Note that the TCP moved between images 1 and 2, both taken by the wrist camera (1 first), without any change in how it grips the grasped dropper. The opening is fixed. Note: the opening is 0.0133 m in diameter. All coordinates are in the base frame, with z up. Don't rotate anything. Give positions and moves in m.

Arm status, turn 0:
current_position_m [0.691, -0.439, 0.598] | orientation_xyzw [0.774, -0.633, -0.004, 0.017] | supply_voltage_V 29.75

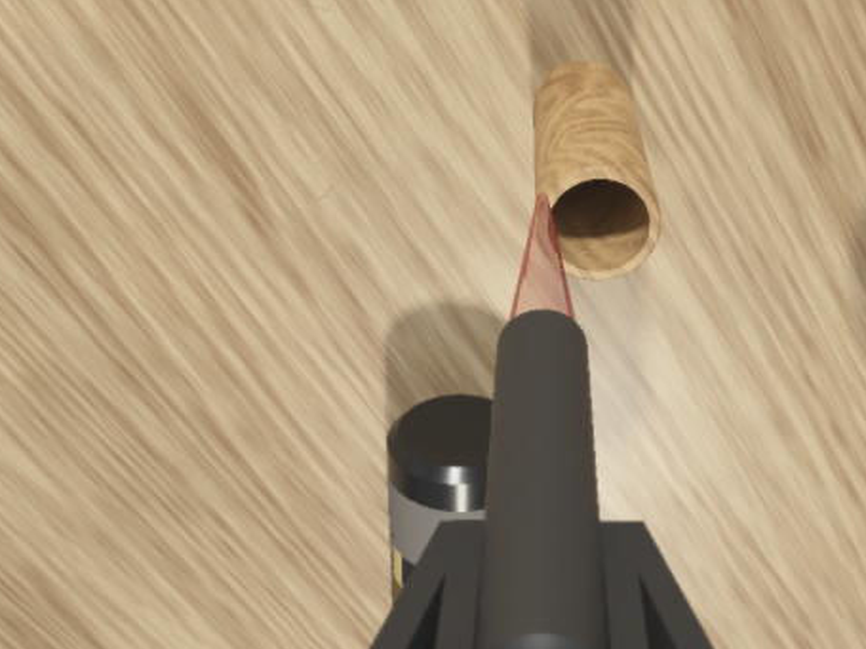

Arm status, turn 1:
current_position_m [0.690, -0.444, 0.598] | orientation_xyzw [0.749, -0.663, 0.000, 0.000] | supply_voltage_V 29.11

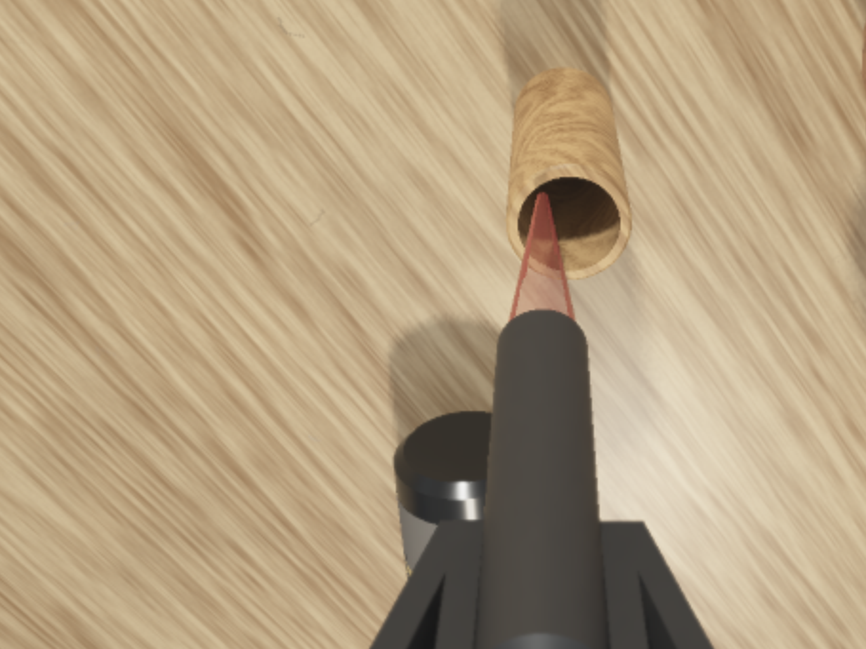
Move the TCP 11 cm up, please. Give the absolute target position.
[0.690, -0.444, 0.708]
